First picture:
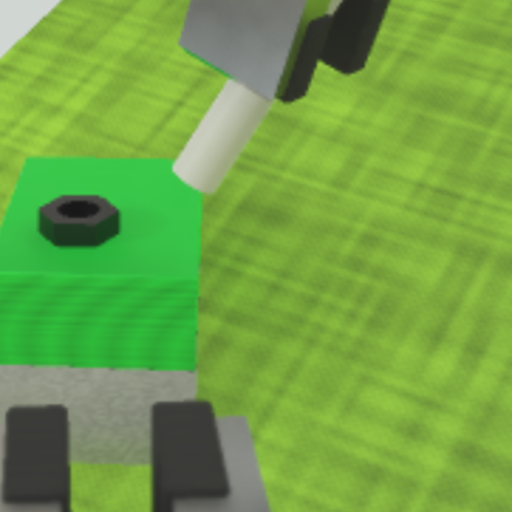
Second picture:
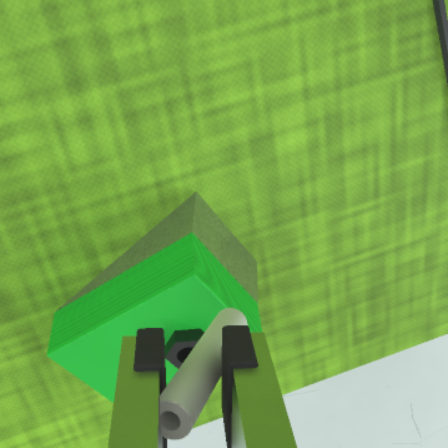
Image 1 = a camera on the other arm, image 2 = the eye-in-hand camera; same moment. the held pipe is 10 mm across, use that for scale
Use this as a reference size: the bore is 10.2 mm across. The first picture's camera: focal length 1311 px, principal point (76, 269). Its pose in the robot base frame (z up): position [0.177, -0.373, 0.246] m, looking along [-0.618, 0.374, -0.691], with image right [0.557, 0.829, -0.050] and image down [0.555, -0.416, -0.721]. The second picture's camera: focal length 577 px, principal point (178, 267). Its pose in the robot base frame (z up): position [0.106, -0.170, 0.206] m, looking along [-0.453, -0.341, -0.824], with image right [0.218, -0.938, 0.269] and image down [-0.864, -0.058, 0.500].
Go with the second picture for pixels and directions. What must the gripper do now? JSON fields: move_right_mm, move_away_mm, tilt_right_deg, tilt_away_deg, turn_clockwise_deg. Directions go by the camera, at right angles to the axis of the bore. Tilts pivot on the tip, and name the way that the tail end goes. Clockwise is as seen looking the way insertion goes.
{"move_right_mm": -14.8, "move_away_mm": 40.7, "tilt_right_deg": 18, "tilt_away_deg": 25, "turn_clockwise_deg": 0}
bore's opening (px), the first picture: (78, 209)
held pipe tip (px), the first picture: (193, 179)
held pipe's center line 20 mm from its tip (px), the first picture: (247, 97)
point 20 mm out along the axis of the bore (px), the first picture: (77, 128)
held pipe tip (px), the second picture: (231, 323)
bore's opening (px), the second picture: (190, 355)
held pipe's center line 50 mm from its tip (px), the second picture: (177, 408)
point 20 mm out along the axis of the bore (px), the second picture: (192, 400)
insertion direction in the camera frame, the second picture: [-0.02, -0.67, 0.74]
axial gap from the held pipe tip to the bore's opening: 21.9 mm
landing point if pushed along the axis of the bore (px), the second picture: (225, 274)
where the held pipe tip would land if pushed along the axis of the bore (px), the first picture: (191, 276)

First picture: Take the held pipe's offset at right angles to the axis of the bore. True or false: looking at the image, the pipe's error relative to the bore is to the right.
True

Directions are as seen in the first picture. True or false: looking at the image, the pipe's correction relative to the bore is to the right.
False
